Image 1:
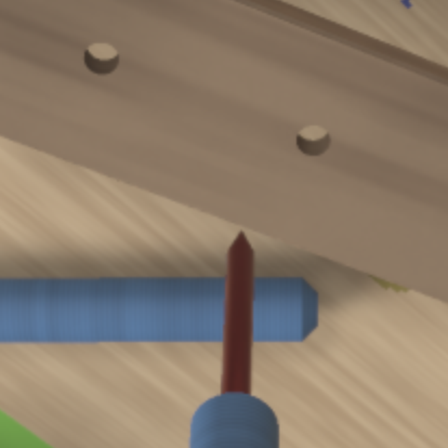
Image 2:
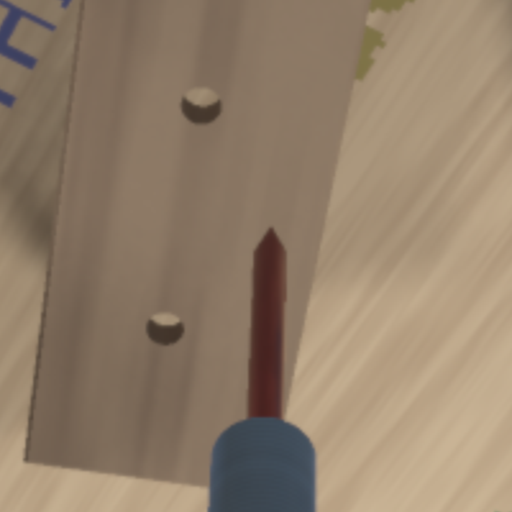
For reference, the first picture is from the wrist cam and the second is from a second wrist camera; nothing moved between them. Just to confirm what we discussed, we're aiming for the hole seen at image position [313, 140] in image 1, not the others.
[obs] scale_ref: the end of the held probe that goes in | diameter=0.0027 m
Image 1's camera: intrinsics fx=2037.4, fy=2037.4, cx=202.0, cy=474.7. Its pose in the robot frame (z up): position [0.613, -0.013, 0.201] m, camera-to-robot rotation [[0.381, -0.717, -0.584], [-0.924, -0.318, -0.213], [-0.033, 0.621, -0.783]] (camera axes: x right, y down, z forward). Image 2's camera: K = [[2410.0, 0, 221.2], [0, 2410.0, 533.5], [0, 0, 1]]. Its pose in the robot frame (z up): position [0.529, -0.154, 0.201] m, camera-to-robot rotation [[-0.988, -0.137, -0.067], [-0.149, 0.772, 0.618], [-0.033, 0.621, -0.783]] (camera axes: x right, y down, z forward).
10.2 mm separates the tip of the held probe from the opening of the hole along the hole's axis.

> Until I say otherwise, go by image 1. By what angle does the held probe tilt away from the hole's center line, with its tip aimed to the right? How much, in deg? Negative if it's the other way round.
0
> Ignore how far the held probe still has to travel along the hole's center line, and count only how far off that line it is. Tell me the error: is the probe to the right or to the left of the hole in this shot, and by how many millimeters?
To the left, 7.0 millimeters
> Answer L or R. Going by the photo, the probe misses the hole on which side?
L
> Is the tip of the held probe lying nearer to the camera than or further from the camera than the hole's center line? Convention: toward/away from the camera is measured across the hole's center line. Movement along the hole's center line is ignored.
further
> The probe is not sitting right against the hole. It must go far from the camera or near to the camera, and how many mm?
Near to the camera, by 4.4 mm.
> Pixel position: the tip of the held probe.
x=241, y=232
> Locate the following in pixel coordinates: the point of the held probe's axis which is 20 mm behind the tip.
x=237, y=350
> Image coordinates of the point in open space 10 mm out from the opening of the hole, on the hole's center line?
x=314, y=192
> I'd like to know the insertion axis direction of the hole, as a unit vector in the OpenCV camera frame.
[0.03, -0.62, 0.78]
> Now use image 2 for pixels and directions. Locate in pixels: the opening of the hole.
x=201, y=106
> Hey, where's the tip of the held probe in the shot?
x=271, y=229
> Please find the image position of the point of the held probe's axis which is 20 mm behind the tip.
x=266, y=367
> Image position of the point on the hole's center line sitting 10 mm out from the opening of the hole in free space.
x=196, y=165
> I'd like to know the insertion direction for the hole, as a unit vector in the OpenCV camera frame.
[0.03, -0.62, 0.78]
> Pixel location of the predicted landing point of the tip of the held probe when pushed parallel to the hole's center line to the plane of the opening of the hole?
x=273, y=166
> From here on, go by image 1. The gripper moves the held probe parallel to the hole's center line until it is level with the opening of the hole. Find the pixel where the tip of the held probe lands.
x=243, y=179
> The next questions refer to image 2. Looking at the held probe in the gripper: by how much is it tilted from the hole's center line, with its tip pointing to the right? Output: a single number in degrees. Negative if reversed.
0
